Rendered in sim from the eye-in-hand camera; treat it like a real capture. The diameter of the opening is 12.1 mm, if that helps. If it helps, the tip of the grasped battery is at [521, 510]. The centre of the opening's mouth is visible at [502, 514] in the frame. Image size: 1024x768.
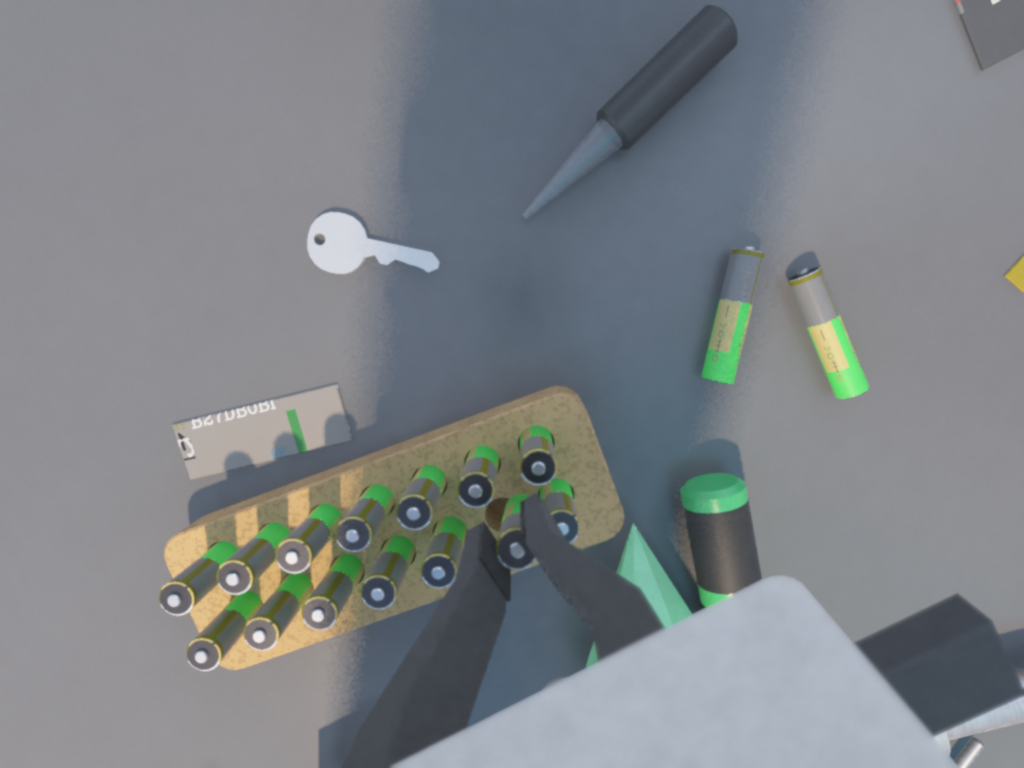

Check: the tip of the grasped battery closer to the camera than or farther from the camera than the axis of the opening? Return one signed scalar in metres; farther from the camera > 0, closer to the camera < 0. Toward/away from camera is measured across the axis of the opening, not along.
-0.0045

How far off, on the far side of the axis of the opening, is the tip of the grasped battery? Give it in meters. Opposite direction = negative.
-0.0045

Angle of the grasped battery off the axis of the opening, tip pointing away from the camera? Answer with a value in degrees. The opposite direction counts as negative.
7

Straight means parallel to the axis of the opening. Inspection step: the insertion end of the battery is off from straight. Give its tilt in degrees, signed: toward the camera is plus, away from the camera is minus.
-7°

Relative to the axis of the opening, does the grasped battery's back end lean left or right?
left

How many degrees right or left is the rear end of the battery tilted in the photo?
2° left.
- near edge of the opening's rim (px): [503, 497]
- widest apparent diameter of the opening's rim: 36 px
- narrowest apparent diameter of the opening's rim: 35 px
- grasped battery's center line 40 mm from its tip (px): [517, 544]
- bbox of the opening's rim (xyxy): [484, 497, 521, 532]
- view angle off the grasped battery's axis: 13 degrees
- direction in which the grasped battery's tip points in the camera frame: [0.04, -0.01, 1.00]
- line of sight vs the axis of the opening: 20 degrees
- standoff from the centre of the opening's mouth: 0.0068 m
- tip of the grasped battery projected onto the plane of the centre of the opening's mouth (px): [521, 502]
